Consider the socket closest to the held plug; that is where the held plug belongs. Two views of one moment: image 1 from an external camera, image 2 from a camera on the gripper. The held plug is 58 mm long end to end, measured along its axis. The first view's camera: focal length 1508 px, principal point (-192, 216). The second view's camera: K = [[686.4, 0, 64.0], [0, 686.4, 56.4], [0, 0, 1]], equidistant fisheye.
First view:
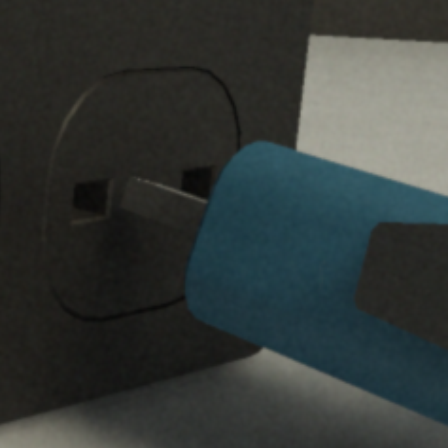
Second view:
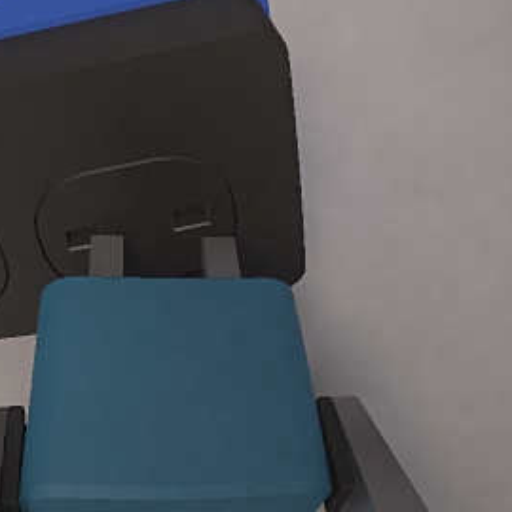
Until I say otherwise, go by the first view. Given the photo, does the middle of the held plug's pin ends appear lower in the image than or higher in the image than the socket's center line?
lower

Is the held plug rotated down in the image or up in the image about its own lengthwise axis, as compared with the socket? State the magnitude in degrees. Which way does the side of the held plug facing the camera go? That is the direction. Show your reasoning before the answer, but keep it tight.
Across its leading end, its midline runs from (183, 223) to (193, 193)
Matched to the socket, that would run from (185, 223) to (191, 193)
So it's rolled about 14° up in the image
Answer: 14° up

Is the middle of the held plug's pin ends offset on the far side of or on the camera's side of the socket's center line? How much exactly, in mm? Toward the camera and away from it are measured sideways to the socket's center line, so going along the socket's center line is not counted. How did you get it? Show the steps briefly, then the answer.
The first view: leading end at (188, 208), socket at (147, 193)
The second view: leading end at (162, 241), socket at (136, 228)
Let g be the gap along the axis, d the offset away from the first view's camera, and s the offset downward in the first view
s ≈ 0.7 mm
In the first view it looks 5.5 mm out along the axis: 0.81 g + 0.58 d = 5.5
In the second view it looks 4.8 mm across the axis (right is positive): 0.99 d - 0.1 s = 4.8
Solving: g = 3.3 mm, d = 4.9 mm
Answer: 4.9 mm to the far side

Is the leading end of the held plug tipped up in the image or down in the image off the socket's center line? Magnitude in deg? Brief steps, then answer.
Leading end at (188, 208)
20 mm back along its center line: (318, 255)
If it were straight, that would be at (326, 239)
The difference has a component of 17.2 px down in the image
At about 8.38 px/mm, that's 17.2 / 8.38 = 2.1 mm
Its tail end leans asin(2.1 / 20) = 6° that way, so its leading end points up in the image
Answer: 6° up

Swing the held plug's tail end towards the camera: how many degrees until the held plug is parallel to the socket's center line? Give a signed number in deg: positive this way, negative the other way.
-2

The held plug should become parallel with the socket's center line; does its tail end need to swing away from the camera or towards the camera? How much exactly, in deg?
2° away
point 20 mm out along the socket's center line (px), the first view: (282, 223)
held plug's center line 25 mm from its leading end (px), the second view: (167, 344)
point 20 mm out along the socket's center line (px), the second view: (143, 299)
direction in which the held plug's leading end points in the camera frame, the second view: [0.06, -0.52, 0.85]
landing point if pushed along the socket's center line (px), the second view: (160, 231)
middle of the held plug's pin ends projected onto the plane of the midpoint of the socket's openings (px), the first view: (167, 203)

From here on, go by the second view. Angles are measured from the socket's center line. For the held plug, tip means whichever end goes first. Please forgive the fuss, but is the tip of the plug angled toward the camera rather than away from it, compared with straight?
Yes

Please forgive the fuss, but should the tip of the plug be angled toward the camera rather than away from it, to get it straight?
No
